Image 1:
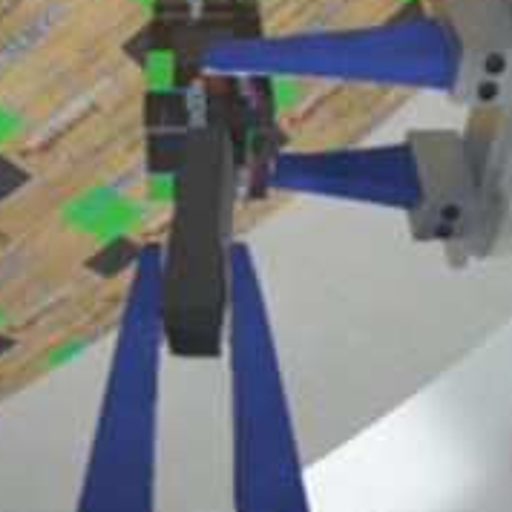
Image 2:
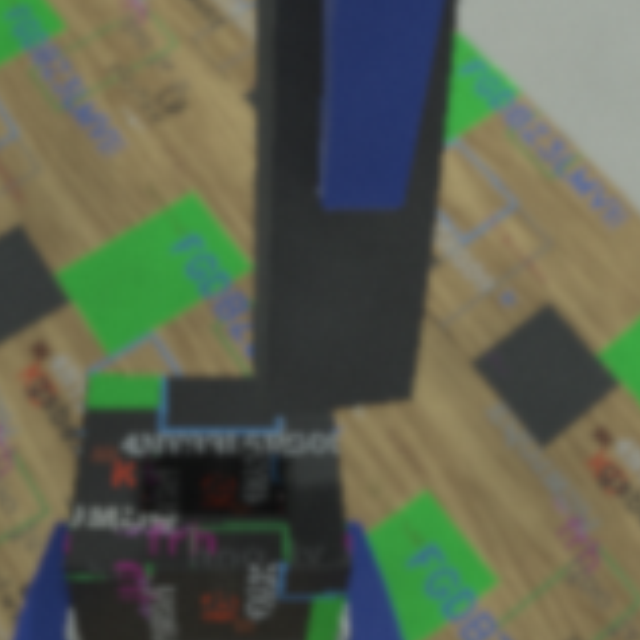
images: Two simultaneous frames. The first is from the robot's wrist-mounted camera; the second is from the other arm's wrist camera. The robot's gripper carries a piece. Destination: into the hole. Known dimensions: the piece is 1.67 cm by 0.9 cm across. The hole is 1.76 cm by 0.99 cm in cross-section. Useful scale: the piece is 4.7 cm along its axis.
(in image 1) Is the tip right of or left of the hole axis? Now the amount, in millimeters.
Left, 1.7 mm
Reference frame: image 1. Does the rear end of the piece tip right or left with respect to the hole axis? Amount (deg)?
Left, 6 degrees
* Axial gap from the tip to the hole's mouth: 14.1 mm
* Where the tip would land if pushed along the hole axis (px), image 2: (320, 462)
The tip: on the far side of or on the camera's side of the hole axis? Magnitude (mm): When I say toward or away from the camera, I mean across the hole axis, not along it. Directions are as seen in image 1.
Camera's side, 13.2 mm
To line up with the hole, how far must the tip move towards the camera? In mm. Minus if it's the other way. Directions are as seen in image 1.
-13.2
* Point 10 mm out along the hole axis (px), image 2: (214, 424)
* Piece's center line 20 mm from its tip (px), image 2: (341, 233)
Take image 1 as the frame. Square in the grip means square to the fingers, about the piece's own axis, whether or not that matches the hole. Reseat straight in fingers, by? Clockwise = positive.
+8°
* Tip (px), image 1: (212, 155)
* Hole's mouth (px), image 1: (219, 155)
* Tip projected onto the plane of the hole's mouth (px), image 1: (210, 115)
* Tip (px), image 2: (330, 384)
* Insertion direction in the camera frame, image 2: [0.01, 0.85, 0.53]
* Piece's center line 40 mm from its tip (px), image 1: (193, 302)
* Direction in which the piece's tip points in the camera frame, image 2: [0.02, 0.90, 0.45]
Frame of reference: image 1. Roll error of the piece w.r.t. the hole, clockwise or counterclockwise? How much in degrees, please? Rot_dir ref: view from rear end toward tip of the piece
Counterclockwise, 8 degrees
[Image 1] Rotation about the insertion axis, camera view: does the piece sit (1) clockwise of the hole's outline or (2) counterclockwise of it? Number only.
2
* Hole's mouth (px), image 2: (214, 478)
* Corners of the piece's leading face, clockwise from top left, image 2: (250, 367), (390, 351), (412, 400), (264, 418)
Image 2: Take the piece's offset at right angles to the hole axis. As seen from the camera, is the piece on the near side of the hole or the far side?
far
